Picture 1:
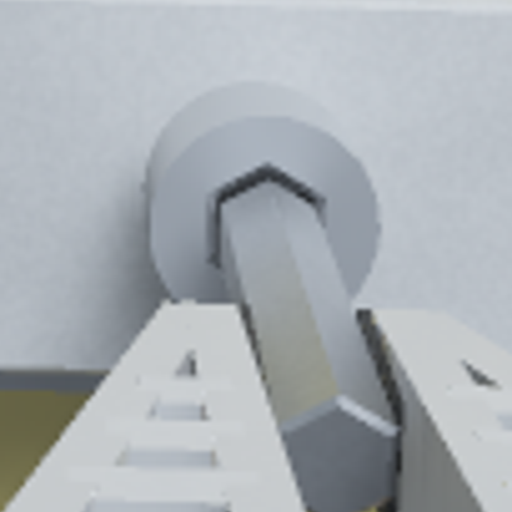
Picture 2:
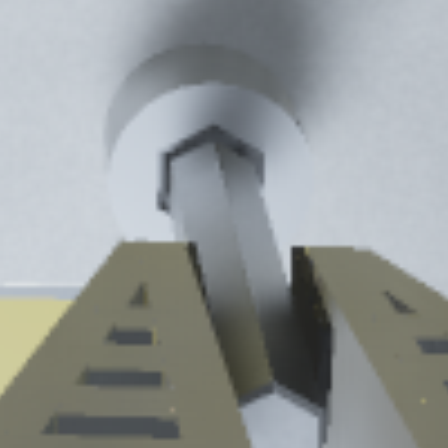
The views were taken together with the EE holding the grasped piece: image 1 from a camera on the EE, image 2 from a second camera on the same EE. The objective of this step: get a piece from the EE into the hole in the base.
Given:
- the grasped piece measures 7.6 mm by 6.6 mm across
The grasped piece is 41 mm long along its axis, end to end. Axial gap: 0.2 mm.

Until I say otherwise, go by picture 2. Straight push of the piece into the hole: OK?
Yes. It's lined up and straight, so push it straight in.
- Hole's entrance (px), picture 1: [264, 228]
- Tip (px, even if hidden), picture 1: [266, 229]
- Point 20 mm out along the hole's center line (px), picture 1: [294, 326]
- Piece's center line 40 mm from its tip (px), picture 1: [334, 455]
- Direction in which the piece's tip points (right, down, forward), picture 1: [0.02, -0.16, 0.99]
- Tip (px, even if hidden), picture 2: [210, 181]
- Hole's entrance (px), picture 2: [210, 180]
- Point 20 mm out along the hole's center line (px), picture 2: [236, 288]
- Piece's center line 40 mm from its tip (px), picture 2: [268, 431]
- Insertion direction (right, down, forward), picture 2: [0.02, -0.24, 0.97]
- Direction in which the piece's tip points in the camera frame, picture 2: [0.02, -0.24, 0.97]
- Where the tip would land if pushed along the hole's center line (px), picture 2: [210, 181]
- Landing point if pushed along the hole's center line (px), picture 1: [265, 228]
